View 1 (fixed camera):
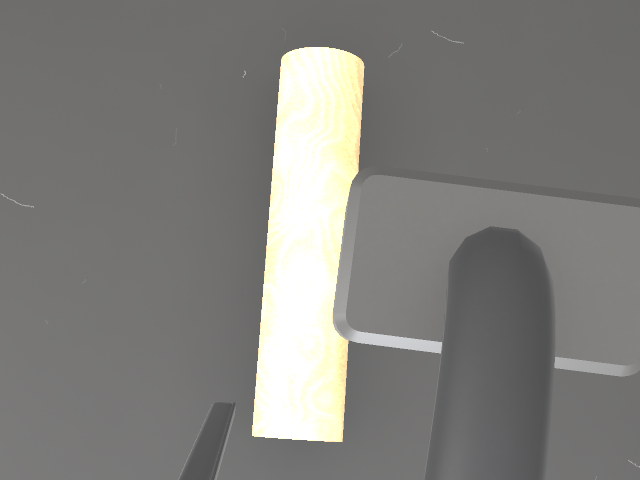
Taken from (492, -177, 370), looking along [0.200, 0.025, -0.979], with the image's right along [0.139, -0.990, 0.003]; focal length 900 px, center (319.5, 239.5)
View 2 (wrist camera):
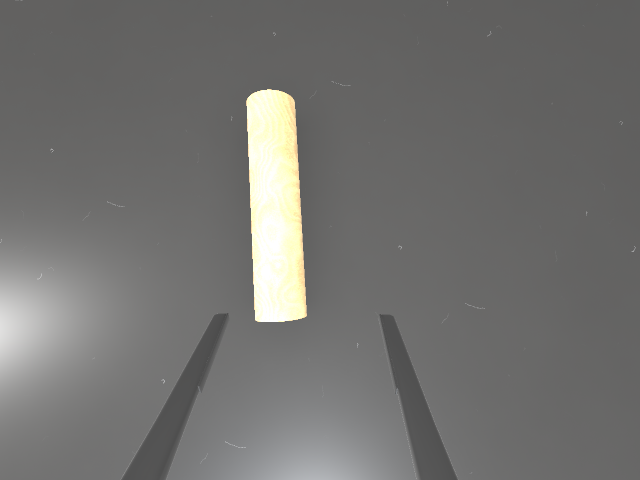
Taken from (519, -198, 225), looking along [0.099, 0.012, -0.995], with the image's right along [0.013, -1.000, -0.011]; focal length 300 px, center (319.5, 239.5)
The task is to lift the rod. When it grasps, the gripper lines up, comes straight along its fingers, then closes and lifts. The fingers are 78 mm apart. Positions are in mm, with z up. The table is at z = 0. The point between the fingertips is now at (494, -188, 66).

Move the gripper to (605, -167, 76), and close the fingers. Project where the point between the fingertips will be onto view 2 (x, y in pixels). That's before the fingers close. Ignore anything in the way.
(266, 103)

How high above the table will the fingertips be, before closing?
76 mm

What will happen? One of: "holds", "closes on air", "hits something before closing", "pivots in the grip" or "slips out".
closes on air

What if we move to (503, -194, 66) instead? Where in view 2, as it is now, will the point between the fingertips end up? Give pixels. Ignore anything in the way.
(315, 299)

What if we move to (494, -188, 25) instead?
(307, 306)

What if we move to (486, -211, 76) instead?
(348, 338)
